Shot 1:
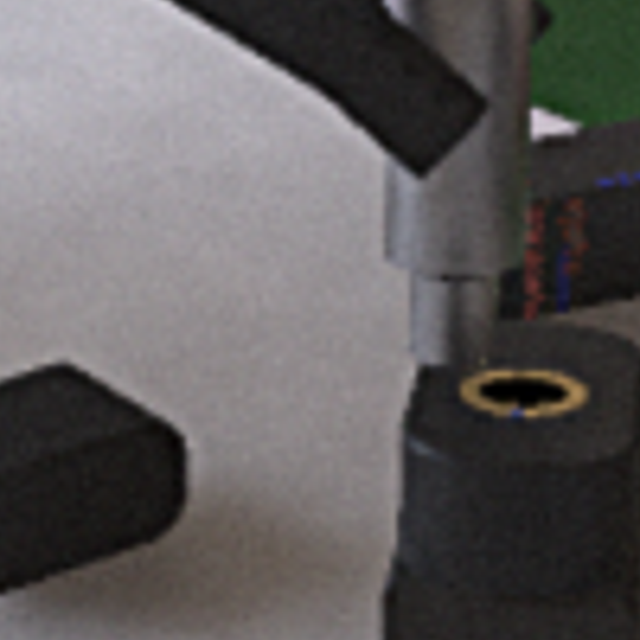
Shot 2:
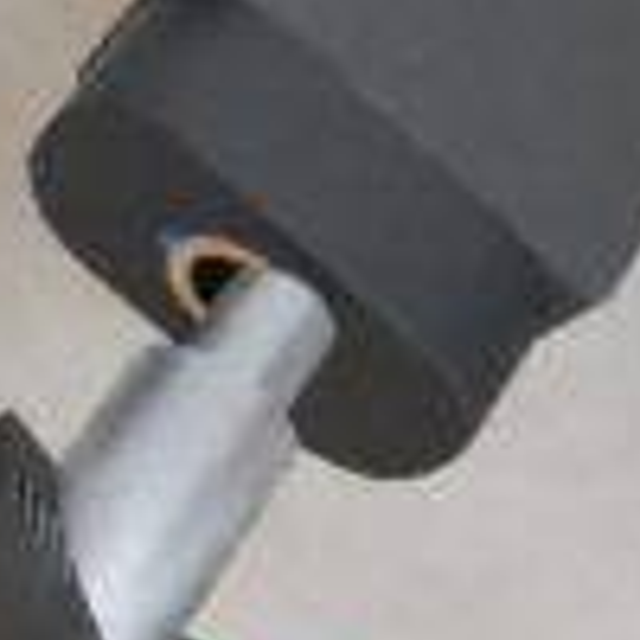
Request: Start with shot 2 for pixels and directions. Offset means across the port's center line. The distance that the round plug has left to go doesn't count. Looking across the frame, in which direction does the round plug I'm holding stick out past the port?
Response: To the right.
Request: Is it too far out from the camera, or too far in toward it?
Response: Too far in toward the camera, 8.2 mm.
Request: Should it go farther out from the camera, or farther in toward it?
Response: Farther out from the camera, 8.2 mm.
